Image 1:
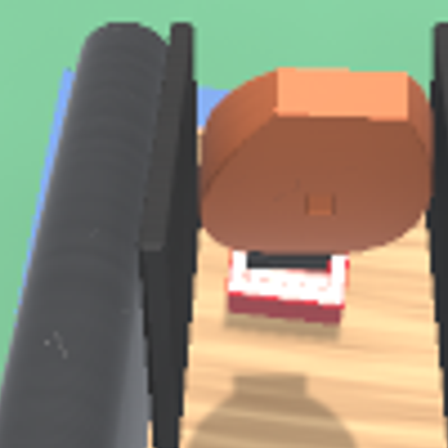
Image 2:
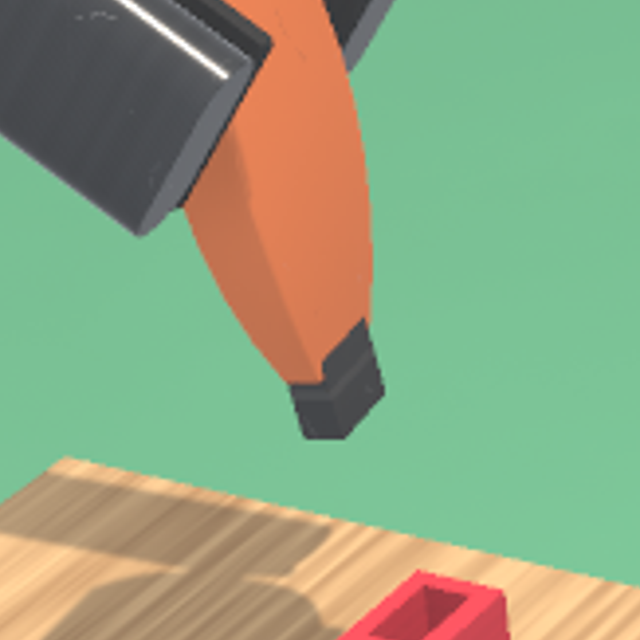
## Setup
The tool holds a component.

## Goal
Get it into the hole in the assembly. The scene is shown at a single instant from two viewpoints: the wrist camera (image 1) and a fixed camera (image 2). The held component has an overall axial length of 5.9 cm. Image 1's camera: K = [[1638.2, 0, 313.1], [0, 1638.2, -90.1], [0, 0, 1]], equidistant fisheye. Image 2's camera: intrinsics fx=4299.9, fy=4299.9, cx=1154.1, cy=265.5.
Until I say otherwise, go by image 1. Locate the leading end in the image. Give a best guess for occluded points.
[285, 250]
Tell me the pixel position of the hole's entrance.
[289, 261]
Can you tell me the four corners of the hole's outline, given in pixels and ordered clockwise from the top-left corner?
[251, 235], [332, 244], [327, 287], [246, 277]
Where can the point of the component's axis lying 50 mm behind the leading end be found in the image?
[331, 124]
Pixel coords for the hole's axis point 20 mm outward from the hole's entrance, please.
[294, 206]
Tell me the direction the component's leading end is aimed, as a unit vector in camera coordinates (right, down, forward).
[-0.10, 0.41, 0.90]
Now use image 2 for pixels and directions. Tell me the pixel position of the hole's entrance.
[418, 613]
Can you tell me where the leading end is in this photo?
[345, 416]
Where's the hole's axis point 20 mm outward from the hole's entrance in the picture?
[397, 442]
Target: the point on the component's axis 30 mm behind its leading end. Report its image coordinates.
[269, 151]
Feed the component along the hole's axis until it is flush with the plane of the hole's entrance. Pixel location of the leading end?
[369, 599]
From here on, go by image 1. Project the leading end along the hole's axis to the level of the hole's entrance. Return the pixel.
[280, 306]
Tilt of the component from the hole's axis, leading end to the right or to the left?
Left
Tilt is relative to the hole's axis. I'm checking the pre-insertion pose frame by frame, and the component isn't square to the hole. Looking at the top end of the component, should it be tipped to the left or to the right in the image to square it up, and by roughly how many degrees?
To the left, about 4°
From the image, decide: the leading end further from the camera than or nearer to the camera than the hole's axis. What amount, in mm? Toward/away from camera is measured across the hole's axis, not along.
Nearer, 6.2 mm
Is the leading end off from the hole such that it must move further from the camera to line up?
Yes
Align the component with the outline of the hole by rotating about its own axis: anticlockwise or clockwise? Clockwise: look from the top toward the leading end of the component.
Clockwise
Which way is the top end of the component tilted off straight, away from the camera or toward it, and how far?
Toward the camera, 6 degrees
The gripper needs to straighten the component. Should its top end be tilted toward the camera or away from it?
away
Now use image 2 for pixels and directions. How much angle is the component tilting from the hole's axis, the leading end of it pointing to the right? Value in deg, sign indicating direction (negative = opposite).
+7
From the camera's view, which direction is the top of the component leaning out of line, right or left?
Left
